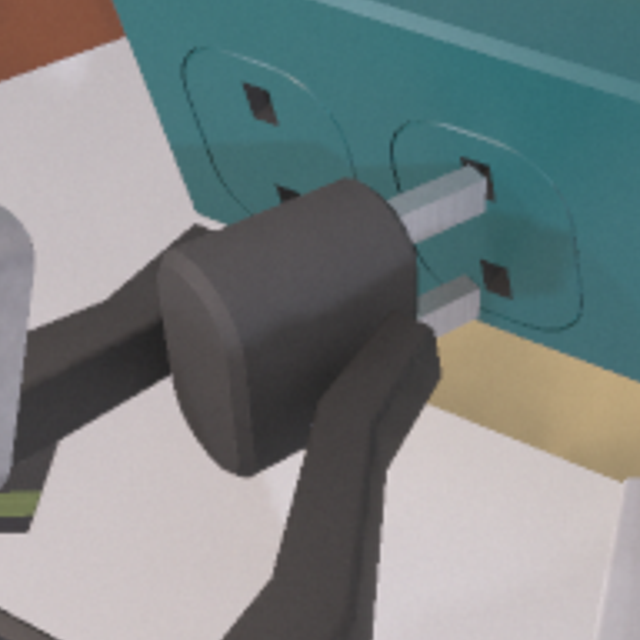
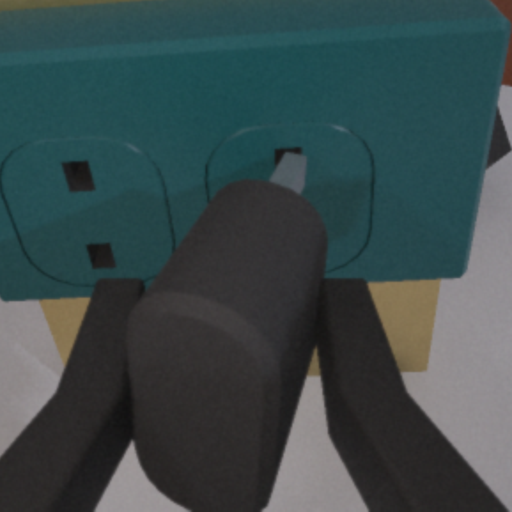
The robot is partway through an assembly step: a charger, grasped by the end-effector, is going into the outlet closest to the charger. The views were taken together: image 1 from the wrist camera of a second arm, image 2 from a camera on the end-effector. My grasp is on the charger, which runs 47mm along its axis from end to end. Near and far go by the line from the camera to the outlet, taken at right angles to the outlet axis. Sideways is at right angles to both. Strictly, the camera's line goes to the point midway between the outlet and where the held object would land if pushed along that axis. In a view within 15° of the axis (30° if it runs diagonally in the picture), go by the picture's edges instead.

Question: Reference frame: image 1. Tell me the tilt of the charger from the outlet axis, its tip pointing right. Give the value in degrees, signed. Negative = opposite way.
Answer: +22
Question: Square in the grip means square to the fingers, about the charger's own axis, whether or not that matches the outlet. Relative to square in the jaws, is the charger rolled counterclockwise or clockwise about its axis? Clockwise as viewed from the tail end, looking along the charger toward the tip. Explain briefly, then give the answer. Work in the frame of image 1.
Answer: Across its tip, its midline runs from (468, 235) to (484, 249)
Square in the fingers, that would run from (468, 236) to (484, 249)
So it's rolled about 2° clockwise
Answer: clockwise
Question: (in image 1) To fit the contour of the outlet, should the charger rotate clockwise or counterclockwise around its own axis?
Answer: counterclockwise
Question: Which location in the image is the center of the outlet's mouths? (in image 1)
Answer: (487, 231)
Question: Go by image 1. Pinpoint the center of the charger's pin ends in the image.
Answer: (476, 242)
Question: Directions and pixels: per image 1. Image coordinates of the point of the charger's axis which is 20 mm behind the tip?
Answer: (367, 294)
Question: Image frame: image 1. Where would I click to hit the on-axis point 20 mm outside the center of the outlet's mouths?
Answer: (415, 318)
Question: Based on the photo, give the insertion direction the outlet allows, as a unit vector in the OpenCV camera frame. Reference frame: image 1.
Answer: [0.45, -0.68, 0.58]
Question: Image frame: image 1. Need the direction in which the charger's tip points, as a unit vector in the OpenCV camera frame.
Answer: [0.71, -0.41, 0.57]
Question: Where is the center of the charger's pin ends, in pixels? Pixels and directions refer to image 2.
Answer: (291, 216)
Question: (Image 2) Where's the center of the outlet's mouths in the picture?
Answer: (290, 206)
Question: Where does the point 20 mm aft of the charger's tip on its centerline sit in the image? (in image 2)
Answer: (260, 282)
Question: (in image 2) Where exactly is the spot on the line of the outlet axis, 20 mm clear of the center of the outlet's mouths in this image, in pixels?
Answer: (300, 288)
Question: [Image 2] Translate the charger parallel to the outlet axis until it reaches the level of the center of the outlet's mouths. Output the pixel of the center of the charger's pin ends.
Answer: (290, 205)
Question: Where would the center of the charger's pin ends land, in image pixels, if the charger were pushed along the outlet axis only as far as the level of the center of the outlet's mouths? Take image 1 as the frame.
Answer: (487, 230)
